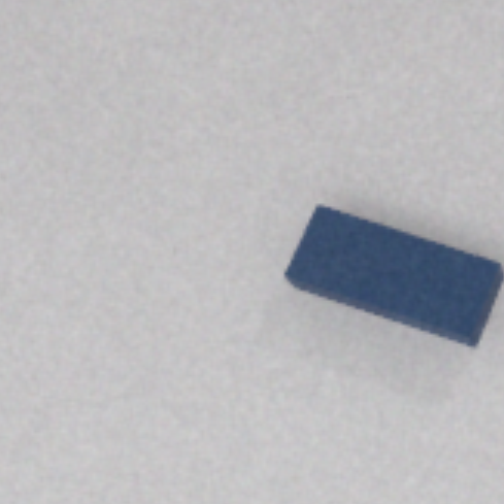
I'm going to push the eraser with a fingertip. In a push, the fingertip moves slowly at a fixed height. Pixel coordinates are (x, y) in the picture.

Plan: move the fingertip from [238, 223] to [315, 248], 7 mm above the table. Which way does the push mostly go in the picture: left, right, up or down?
right

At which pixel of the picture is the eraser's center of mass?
[396, 275]

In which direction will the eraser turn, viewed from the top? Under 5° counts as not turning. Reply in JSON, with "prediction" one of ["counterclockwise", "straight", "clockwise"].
{"prediction": "straight"}
